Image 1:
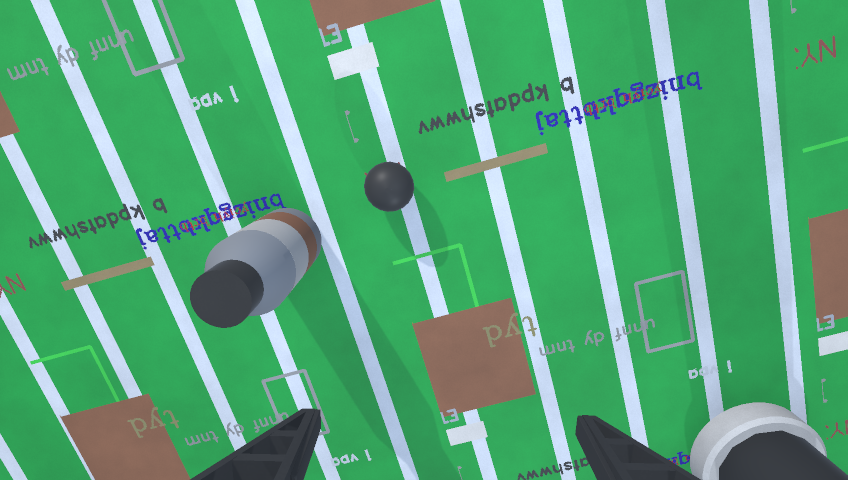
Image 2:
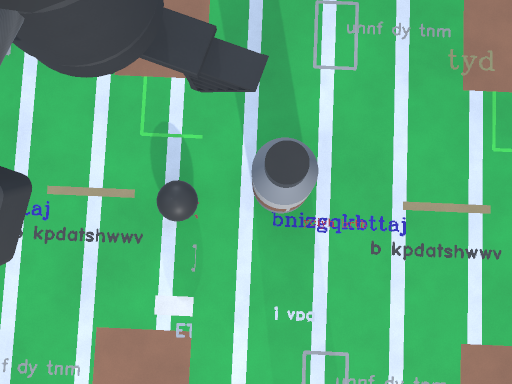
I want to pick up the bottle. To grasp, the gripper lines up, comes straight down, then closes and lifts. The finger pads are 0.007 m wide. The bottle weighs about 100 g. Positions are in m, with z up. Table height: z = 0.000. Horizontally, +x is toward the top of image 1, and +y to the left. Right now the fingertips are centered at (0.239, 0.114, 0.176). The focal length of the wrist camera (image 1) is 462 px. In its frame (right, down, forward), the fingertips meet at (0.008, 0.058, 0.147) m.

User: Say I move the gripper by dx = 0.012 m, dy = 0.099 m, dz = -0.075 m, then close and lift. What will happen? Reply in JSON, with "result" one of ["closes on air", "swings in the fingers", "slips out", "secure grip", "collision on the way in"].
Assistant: {"result": "secure grip"}

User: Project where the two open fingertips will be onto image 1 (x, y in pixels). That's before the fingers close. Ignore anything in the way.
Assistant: (144, 296) and (317, 300)
